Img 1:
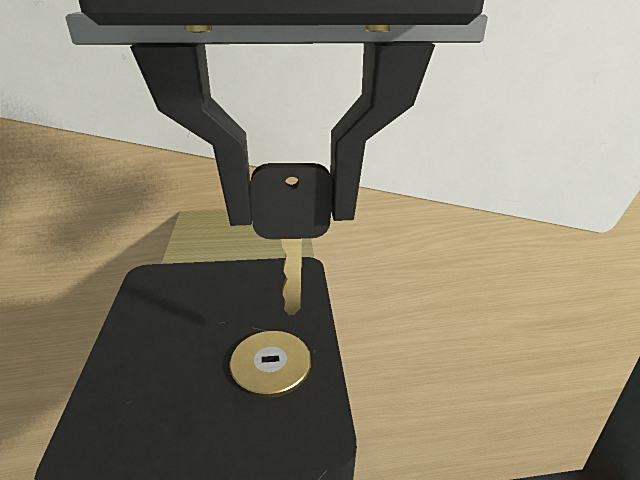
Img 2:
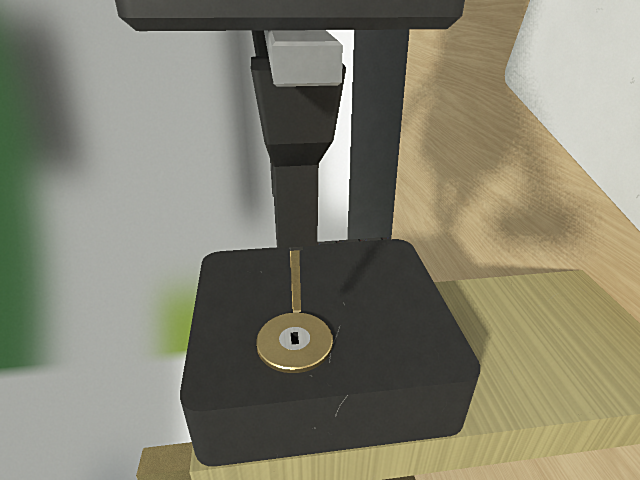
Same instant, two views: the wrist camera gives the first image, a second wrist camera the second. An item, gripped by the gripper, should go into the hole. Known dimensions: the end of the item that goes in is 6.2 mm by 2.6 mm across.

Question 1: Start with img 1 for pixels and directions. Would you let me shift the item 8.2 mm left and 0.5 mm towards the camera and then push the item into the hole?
Yes. It's already straight, so go ahead.
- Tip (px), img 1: (291, 312)
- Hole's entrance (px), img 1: (270, 359)
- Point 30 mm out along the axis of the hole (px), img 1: (266, 296)
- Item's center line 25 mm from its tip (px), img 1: (291, 253)
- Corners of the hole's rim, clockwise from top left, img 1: (261, 356), (279, 355), (279, 361), (261, 362)
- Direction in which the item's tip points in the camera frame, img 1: [-0.04, 0.84, 0.54]
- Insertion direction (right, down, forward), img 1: [-0.02, 0.84, 0.54]
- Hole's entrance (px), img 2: (294, 338)
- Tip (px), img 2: (296, 310)
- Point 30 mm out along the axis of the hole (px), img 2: (292, 277)
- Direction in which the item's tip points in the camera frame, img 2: [-0.01, 0.83, 0.56]
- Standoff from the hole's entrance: 21.9 mm
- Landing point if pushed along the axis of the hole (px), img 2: (298, 353)
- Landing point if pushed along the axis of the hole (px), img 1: (292, 356)
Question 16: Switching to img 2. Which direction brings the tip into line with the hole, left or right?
Left
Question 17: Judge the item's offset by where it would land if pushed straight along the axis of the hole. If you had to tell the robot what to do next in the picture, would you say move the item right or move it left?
I'd say move it left.
